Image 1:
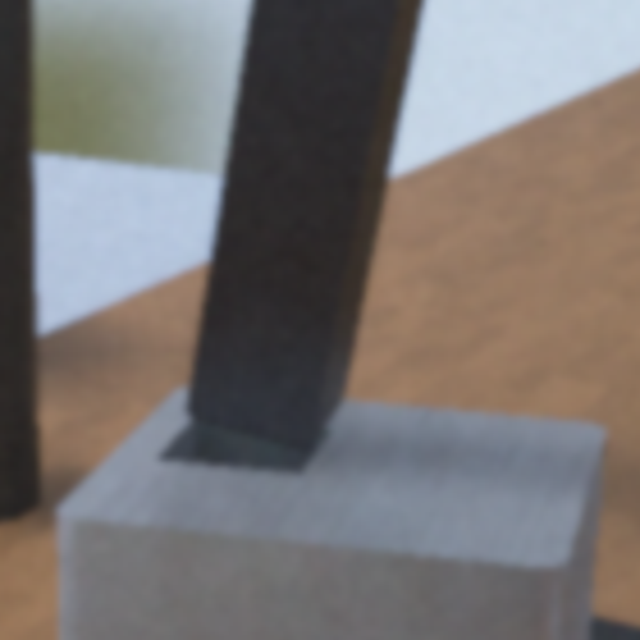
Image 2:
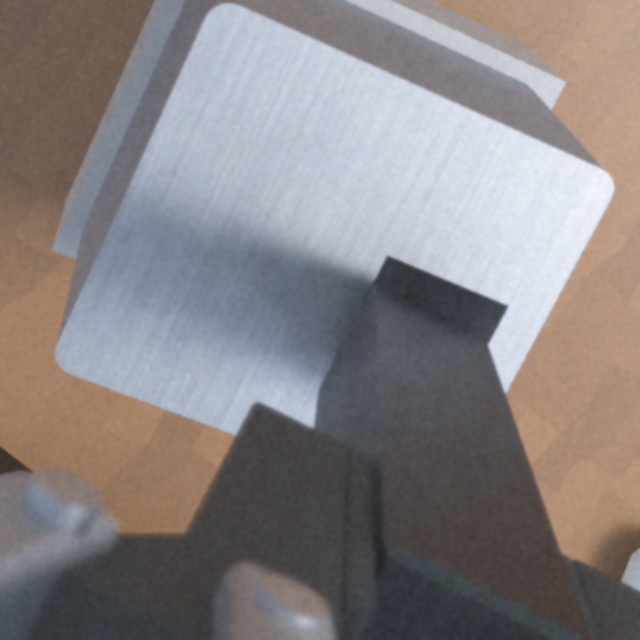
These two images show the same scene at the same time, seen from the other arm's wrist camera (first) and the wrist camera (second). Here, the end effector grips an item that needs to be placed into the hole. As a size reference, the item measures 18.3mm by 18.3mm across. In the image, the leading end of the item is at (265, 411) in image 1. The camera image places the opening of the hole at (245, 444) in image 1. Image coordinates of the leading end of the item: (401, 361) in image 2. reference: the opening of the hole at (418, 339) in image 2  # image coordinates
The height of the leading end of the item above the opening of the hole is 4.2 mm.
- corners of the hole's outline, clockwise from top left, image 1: (194, 416), (333, 429), (301, 474), (153, 459)
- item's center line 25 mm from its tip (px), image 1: (295, 247)
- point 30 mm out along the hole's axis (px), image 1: (249, 233)
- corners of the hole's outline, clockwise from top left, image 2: (387, 255), (509, 305), (448, 420), (327, 373)
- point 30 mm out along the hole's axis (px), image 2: (451, 433)
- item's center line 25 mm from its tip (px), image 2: (406, 410)
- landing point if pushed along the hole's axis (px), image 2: (398, 350)
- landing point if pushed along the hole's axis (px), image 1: (265, 439)
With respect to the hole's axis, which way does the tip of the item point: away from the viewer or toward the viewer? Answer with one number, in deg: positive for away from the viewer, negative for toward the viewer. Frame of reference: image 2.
+12
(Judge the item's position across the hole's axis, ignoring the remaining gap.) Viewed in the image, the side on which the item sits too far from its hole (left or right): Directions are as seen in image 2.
Left
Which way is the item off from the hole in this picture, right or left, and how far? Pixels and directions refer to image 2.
Left, 3.4 mm
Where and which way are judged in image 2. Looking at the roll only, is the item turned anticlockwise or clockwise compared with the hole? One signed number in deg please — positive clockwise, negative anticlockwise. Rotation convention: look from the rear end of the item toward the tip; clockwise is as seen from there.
+2
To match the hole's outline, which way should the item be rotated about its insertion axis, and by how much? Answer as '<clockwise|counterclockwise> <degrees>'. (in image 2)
counterclockwise 2
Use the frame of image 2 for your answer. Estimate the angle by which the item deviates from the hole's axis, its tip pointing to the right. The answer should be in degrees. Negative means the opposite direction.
+3
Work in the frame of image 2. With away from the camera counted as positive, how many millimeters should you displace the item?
-0.6 mm
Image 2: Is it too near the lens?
No
